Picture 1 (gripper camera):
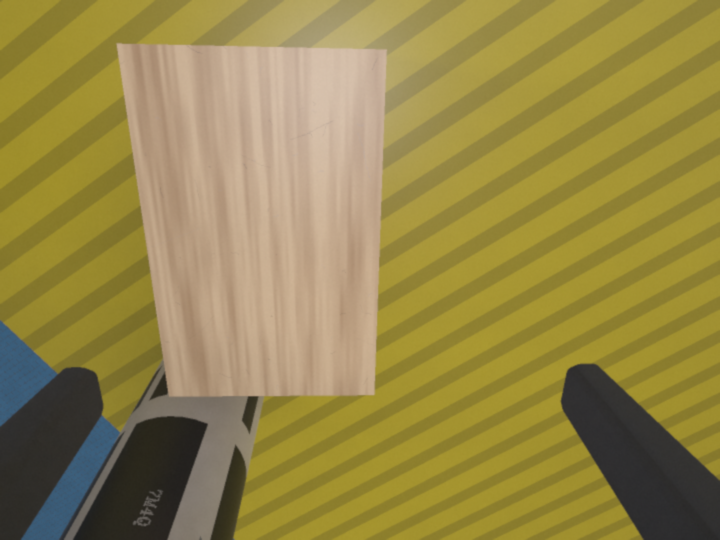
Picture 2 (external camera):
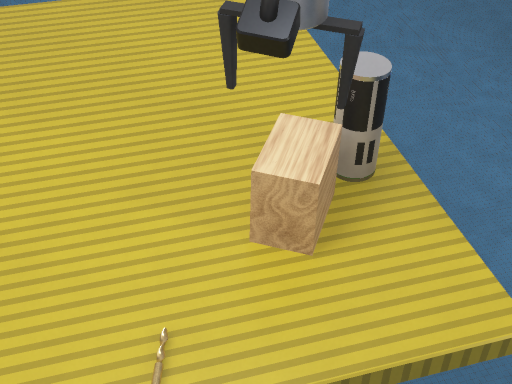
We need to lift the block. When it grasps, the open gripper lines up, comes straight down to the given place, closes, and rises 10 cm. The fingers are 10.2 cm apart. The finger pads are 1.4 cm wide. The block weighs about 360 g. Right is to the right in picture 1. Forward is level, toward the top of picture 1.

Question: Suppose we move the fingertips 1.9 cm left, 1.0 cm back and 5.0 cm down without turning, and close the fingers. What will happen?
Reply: It's held firmly, and lifts cleanly.

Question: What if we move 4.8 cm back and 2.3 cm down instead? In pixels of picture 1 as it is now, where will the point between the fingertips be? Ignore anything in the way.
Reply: (339, 476)

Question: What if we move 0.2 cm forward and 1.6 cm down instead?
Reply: (336, 343)

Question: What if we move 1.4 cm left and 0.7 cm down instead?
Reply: (274, 371)

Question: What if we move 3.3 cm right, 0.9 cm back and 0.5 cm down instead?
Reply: (475, 402)

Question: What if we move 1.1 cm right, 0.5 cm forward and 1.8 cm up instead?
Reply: (394, 423)

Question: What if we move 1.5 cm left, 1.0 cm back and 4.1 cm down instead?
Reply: (288, 336)

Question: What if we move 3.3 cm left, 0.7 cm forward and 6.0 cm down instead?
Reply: (232, 261)

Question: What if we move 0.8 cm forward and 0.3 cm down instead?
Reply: (335, 349)
